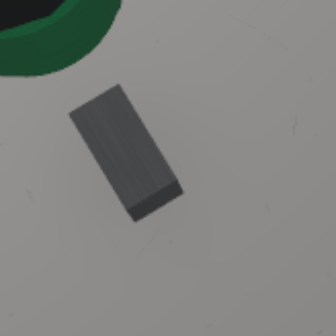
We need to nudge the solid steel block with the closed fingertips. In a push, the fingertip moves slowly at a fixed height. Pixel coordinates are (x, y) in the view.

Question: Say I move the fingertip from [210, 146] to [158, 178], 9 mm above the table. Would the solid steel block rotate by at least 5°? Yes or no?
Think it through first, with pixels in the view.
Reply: In the view, it goes mostly left.
The center of mass is at [127, 154].
The push's line passes below the center of mass.
Pushing left, below the center of mass, turns it clockwise.
Answer: Yes
